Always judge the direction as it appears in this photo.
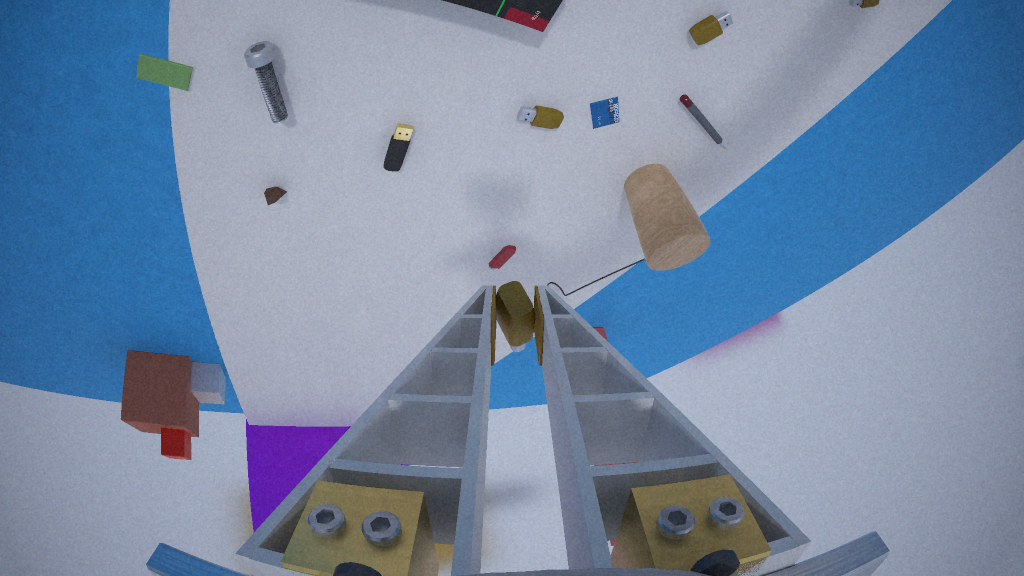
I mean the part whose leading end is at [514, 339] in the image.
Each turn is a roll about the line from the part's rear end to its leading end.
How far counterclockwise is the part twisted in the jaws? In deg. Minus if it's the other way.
25.1

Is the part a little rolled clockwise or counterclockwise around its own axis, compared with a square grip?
counterclockwise
